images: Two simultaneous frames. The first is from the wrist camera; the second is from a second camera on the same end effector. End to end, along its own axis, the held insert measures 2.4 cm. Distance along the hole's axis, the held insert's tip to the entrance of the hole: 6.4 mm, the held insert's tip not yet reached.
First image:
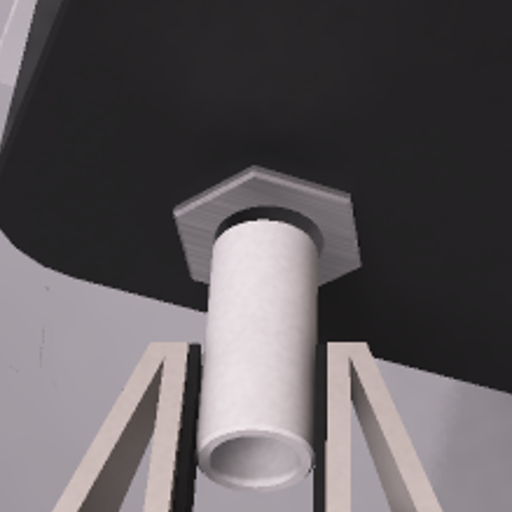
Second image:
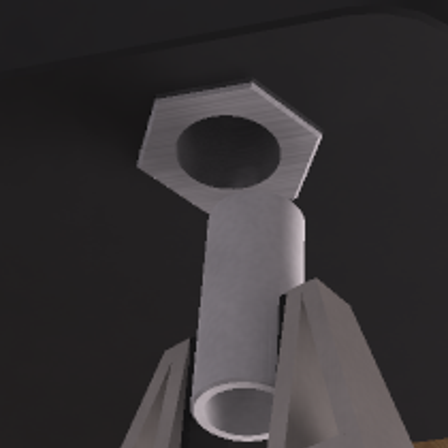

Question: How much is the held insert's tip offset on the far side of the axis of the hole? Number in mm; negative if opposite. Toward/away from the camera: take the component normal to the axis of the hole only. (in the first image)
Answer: -5.5

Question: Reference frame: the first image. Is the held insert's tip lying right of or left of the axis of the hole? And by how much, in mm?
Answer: left, 0.3 mm

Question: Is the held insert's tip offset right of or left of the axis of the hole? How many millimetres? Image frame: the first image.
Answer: left, 0.3 mm
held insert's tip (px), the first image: [265, 255]
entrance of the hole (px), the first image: [268, 243]
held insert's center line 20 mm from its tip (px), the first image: [256, 425]
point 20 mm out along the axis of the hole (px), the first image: [261, 401]
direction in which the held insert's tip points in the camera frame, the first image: [0.00, -0.66, 0.75]
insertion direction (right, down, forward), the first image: [0.00, -0.66, 0.75]
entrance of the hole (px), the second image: [228, 153]
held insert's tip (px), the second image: [256, 223]
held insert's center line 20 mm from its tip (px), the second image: [247, 378]
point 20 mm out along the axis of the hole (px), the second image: [215, 297]
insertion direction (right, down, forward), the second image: [0.00, -0.65, 0.76]
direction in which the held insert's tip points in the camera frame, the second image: [0.00, -0.65, 0.76]
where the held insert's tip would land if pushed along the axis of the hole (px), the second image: [259, 180]
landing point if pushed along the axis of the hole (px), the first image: [267, 208]

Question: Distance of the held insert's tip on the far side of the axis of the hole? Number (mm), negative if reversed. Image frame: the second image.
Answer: 4.1

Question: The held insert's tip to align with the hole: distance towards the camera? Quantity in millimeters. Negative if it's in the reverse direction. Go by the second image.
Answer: 4.1

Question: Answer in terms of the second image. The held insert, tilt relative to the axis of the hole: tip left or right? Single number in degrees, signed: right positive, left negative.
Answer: 0
